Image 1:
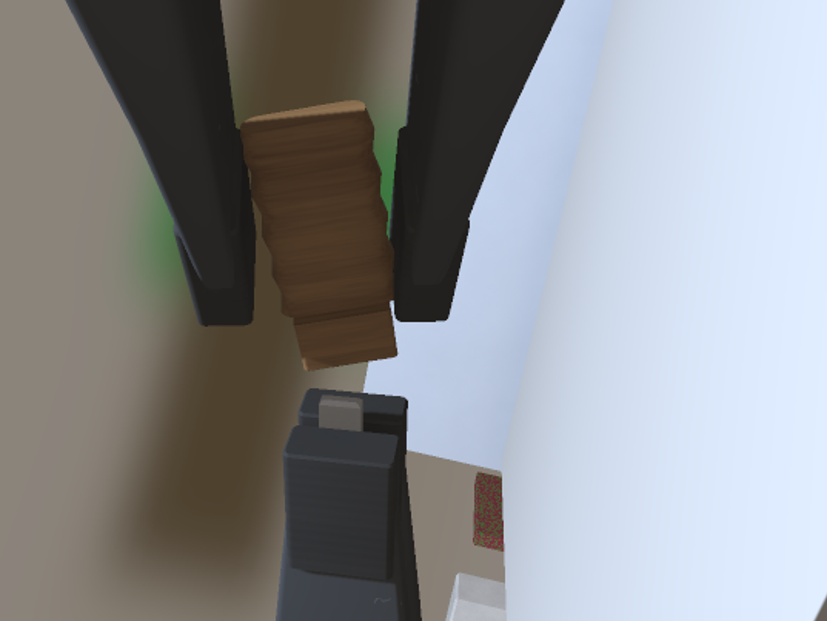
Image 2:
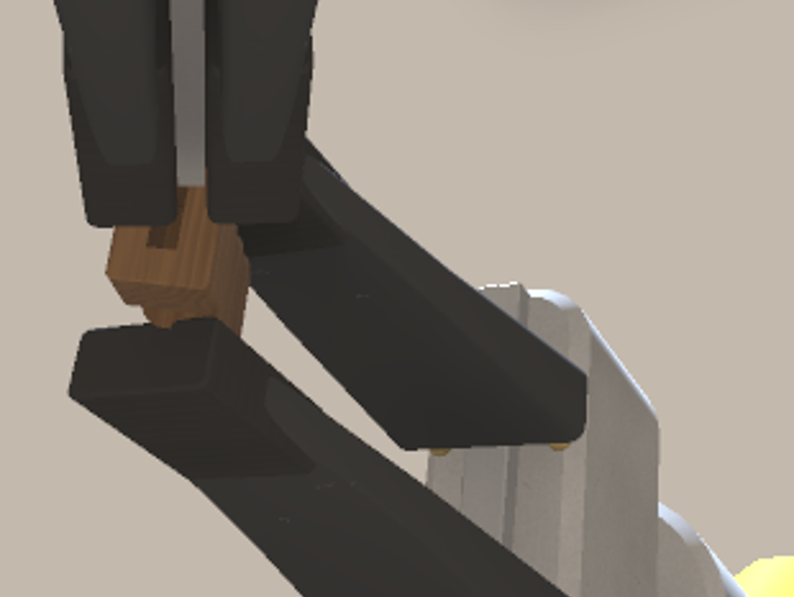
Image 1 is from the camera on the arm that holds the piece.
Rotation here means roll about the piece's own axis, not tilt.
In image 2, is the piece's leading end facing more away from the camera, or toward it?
Toward
